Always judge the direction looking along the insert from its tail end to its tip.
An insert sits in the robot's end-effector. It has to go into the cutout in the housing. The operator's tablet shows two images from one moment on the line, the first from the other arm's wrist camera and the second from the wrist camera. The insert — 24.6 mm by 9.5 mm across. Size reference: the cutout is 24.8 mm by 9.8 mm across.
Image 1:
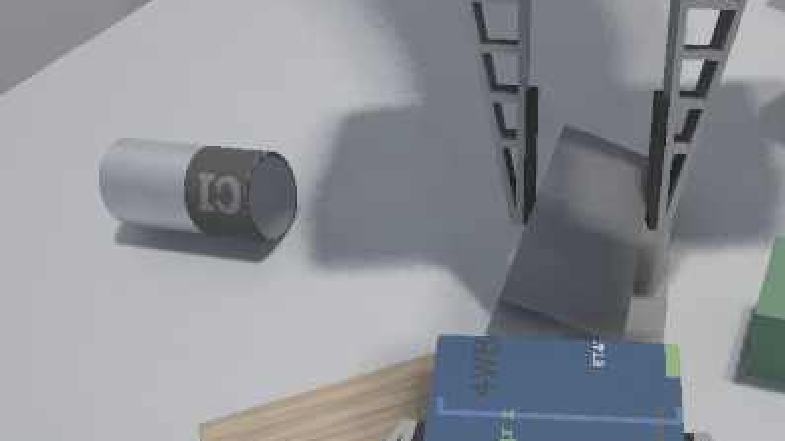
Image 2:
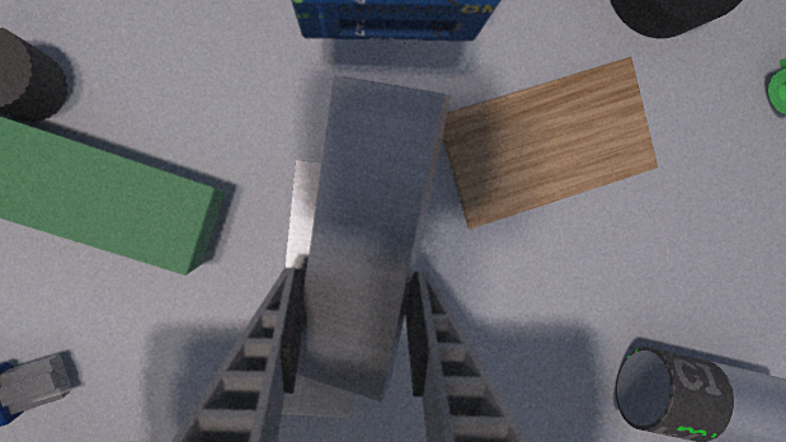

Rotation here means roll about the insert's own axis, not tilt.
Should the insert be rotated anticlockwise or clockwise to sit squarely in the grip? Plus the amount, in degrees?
17.7° clockwise
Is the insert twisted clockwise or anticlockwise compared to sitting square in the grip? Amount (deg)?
17.7° anticlockwise
